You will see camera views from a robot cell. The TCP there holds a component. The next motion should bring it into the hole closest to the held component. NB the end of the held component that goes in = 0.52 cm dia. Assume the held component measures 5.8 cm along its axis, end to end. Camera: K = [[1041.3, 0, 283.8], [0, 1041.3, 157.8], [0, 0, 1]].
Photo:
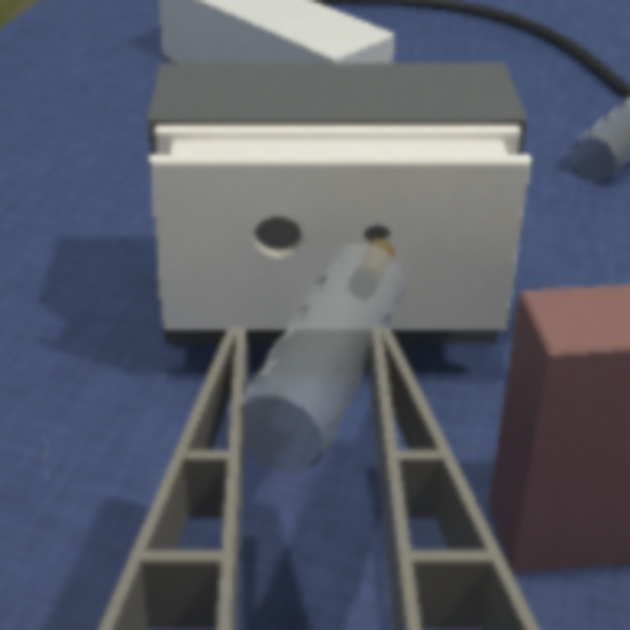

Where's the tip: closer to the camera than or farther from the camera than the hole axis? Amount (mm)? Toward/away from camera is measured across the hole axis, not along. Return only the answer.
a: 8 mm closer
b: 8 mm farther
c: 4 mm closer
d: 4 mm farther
c
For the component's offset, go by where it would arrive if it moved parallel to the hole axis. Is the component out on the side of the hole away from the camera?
No
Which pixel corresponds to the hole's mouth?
(377, 236)
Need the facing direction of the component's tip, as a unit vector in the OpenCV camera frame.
[0.35, -0.40, 0.85]
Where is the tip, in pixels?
(382, 250)
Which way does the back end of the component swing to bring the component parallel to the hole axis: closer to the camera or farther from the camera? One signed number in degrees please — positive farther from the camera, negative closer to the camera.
9
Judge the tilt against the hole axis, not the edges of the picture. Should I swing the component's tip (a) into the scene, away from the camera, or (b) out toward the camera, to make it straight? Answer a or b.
b
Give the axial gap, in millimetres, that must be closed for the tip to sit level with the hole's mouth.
10 mm
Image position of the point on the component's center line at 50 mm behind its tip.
(296, 402)
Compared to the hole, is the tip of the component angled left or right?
Right.
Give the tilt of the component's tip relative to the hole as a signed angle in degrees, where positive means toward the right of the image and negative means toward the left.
+19°
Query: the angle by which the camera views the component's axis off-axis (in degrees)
33 degrees
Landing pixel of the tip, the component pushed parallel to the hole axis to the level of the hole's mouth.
(378, 222)
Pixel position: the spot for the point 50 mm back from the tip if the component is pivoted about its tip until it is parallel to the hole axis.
(407, 439)
